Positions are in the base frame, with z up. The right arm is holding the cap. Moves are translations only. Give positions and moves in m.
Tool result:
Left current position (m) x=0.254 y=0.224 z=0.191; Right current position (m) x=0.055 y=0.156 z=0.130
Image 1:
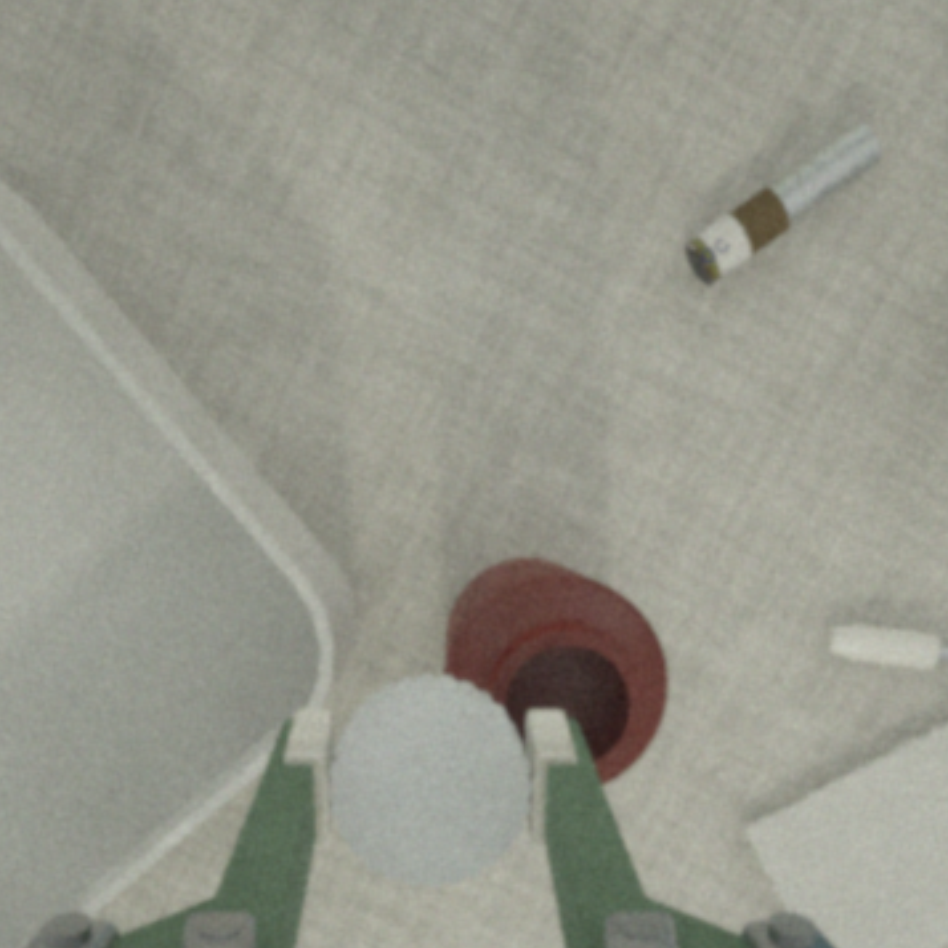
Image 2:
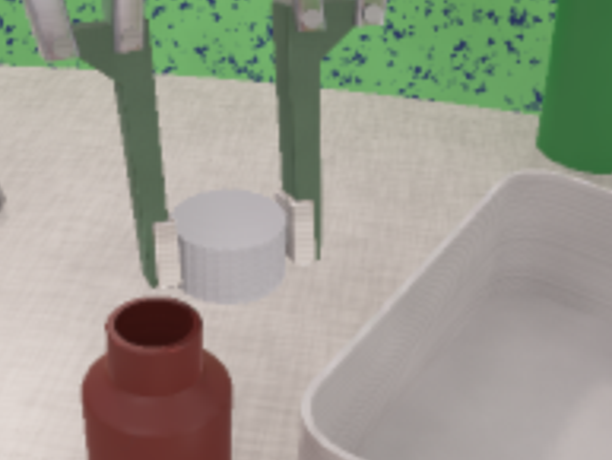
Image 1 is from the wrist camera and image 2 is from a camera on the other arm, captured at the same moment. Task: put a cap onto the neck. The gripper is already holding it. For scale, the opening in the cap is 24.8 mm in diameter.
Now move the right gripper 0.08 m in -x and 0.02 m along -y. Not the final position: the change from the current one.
x=-0.080 y=-0.020 z=0.000
